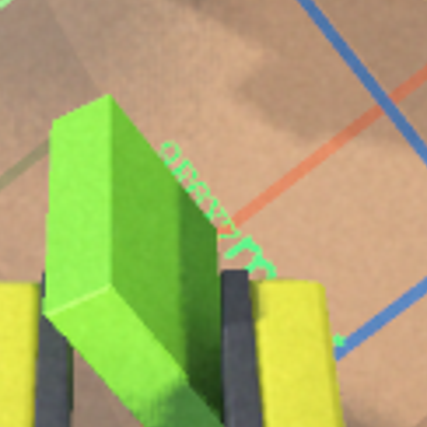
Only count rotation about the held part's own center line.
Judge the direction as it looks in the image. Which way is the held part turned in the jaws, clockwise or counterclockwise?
counterclockwise
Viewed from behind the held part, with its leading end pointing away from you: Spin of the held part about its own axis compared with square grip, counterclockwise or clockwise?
counterclockwise
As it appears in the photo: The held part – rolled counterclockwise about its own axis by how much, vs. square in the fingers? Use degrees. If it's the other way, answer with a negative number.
+30
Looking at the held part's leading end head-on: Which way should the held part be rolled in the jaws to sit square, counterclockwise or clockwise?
counterclockwise
